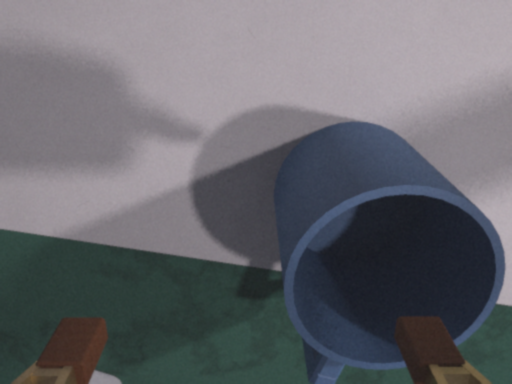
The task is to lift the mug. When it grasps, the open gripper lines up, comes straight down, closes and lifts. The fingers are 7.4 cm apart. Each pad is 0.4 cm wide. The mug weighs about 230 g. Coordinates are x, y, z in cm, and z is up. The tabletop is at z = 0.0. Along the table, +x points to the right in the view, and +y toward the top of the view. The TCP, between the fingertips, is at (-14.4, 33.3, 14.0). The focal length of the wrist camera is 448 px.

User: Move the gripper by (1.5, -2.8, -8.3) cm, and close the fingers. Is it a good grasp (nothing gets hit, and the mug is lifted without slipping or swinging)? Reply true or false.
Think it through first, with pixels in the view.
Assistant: Open fingertips: (201, 251) and (365, 251)
Their height above the table: 5.7 cm
Way in: clear.
The fingers overlap it by 3.1 cm from their tips.
Width at the pads: 0.2 cm
Once gripped, the pads press on it head-on.
Weight: about 230 g
Center of mass: (358, 235), 3.9 cm horizontally from the middle of where it's gripped
The pads can hold that.
Answer: true

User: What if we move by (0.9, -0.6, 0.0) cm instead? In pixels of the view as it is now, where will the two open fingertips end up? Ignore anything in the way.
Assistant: (145, 347) and (426, 346)
